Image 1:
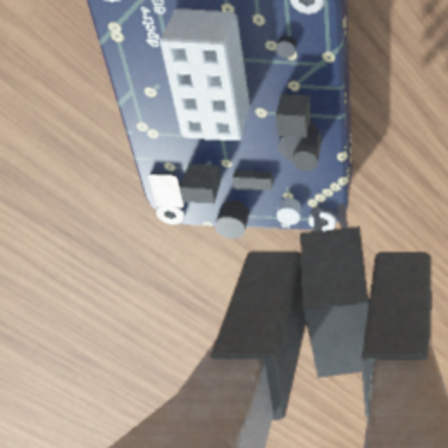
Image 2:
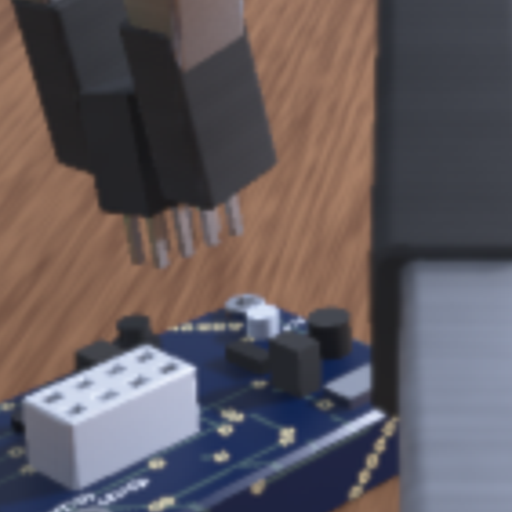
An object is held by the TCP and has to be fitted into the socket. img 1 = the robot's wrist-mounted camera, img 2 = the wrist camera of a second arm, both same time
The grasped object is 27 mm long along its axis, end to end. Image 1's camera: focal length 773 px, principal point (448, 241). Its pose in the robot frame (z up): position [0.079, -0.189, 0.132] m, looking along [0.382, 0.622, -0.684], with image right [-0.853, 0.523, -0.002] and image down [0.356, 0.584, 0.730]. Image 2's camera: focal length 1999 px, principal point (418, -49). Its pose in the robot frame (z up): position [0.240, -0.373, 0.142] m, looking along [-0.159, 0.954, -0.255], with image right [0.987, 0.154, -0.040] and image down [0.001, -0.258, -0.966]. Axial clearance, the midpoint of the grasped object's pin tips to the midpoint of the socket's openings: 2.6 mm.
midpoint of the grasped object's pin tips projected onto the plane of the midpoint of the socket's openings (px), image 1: (334, 225)
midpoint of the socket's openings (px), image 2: (109, 382)
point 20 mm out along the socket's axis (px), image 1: (174, 169)
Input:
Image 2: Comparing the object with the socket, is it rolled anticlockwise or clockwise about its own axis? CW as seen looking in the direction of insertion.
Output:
anticlockwise
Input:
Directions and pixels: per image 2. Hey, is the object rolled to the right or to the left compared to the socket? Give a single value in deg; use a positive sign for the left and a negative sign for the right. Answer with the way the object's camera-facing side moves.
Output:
-3
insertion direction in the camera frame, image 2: [0.04, 0.97, 0.26]
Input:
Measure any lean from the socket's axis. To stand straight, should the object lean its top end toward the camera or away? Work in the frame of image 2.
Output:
toward
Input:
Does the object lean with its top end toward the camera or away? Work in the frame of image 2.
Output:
away
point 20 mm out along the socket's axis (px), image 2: (97, 241)
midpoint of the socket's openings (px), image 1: (202, 93)
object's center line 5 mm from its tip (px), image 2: (182, 216)
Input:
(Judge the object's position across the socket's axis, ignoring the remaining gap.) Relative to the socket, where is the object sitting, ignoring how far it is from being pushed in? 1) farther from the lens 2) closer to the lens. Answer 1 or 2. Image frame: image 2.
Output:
1
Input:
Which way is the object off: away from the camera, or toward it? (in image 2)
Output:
away
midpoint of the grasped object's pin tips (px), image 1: (332, 234)
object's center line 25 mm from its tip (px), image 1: (341, 333)
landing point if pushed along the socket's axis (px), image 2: (189, 264)
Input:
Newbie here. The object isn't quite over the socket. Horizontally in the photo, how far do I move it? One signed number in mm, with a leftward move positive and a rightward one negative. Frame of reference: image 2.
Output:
+12.4 mm
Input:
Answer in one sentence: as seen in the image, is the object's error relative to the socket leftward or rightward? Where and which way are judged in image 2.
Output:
Its error is rightward.
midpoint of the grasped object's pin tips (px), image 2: (188, 248)
